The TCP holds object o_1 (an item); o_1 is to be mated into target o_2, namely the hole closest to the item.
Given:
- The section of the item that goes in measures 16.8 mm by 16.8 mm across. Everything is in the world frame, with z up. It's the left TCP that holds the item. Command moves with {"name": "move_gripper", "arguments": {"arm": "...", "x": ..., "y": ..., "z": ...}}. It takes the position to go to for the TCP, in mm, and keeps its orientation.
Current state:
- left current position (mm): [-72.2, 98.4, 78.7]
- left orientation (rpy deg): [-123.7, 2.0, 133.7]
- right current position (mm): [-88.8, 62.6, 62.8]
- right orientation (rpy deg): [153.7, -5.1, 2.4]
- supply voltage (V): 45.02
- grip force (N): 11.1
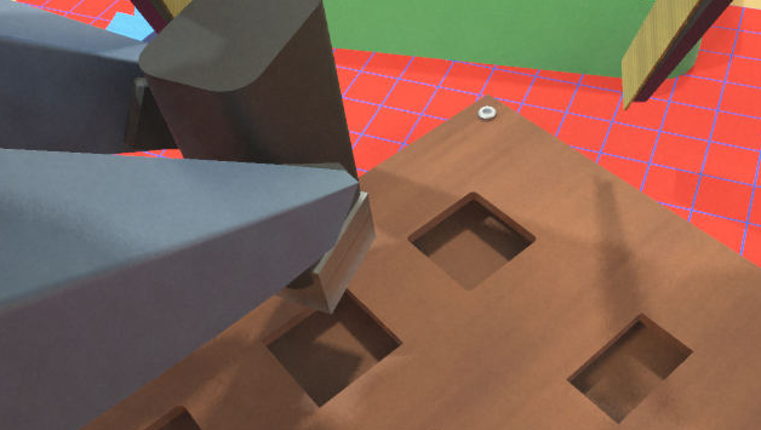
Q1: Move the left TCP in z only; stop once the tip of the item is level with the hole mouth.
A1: {"name": "move_gripper", "arguments": {"arm": "left", "x": -72.2, "y": 98.4, "z": 63.6}}

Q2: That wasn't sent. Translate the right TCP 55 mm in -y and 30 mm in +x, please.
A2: {"name": "move_gripper", "arguments": {"arm": "right", "x": -58.8, "y": 7.6, "z": 62.8}}
